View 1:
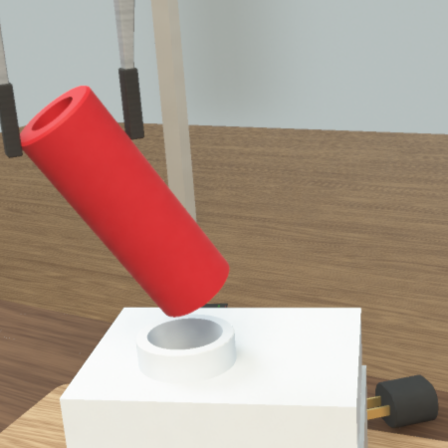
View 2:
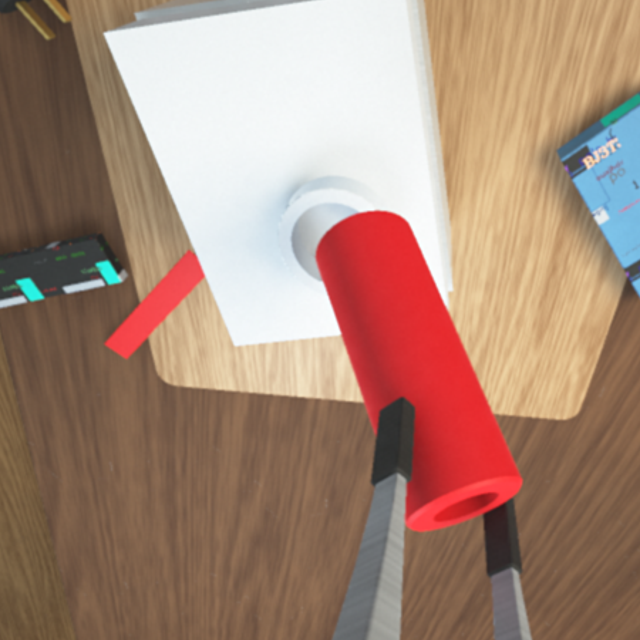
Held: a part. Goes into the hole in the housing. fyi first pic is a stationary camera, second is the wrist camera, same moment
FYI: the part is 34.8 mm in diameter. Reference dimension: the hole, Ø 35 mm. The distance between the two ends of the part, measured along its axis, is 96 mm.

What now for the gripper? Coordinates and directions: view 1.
Tilt the part's tail end 30 degrees right and 12 degrees away from the camera, pivoting on its leading end. Shift the part 6 mm left and 19 mm away from the camera. Then slide it straight in.
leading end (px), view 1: [195, 286]
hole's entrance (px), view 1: [184, 333]
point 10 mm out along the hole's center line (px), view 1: [183, 313]
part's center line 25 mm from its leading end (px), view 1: [161, 245]
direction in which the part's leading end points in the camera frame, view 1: [0.57, 0.70, 0.44]
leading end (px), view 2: [365, 248]
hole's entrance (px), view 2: [336, 246]
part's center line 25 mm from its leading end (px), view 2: [388, 306]
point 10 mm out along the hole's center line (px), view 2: [332, 257]
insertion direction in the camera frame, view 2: [0.00, -0.65, 0.76]
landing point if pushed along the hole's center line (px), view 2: [373, 214]
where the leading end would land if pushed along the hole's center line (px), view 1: [200, 349]

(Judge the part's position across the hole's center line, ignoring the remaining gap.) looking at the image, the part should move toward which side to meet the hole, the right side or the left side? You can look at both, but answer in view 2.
the left side

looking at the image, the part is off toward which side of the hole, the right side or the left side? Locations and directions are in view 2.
the right side

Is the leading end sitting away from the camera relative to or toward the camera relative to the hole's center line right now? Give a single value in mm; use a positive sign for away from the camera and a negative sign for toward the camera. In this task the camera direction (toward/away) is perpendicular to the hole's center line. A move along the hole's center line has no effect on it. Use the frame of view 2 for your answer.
-17

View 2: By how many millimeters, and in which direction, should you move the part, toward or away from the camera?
17 mm away from the camera
